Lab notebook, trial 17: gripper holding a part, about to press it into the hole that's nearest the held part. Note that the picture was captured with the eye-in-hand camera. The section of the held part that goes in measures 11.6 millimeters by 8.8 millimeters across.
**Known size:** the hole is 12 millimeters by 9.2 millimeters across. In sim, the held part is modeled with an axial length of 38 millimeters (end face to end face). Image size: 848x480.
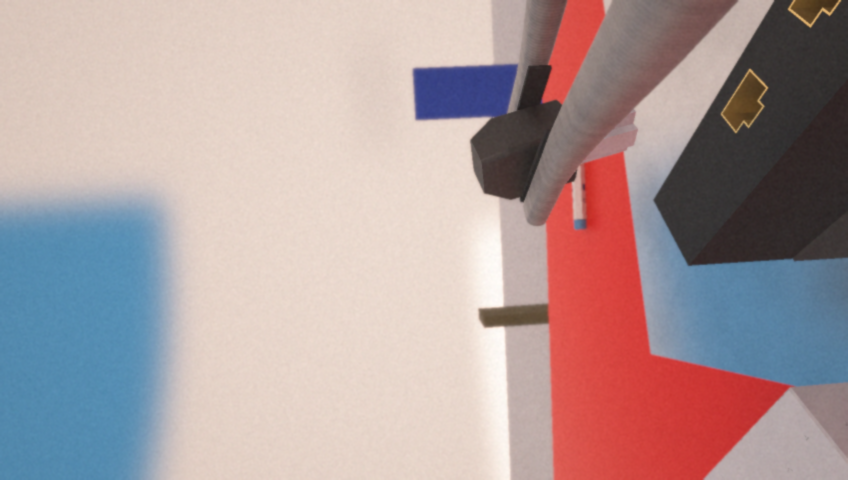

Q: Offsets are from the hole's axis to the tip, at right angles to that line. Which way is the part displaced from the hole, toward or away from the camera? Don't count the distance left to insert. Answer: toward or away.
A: away

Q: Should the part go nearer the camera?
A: Yes

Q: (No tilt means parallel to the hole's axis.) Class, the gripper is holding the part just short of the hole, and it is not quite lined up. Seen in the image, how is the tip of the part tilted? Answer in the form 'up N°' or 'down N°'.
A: up 13°

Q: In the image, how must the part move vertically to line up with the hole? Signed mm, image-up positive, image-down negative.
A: +3.9 mm

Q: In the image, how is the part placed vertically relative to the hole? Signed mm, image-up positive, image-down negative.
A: -3.9 mm
